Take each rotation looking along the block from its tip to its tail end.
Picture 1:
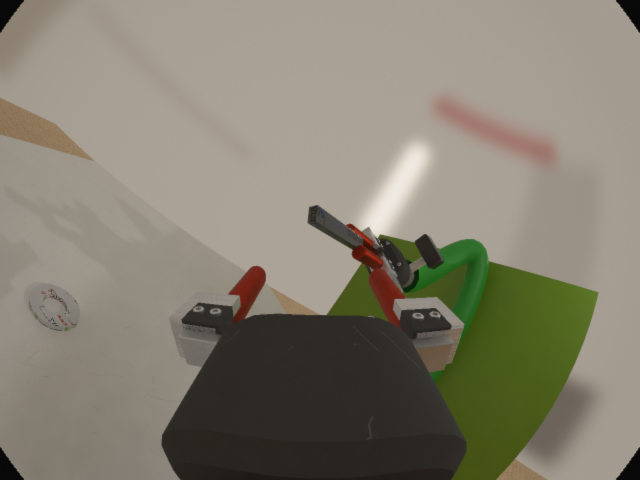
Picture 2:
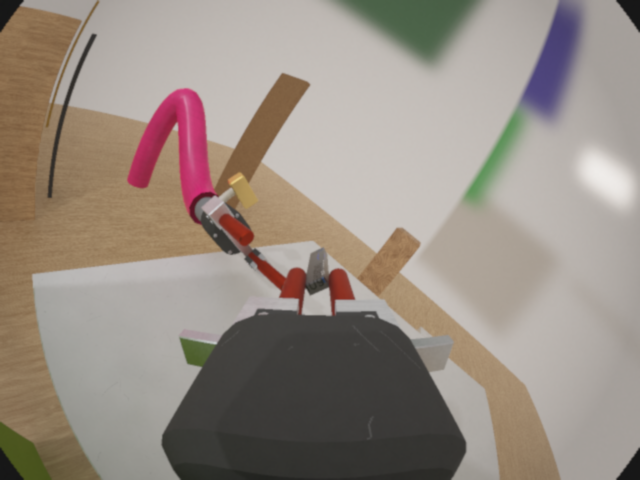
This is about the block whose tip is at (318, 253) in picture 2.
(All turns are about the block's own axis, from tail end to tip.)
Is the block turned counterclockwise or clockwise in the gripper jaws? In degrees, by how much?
clockwise, 28 degrees

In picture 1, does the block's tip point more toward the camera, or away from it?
toward
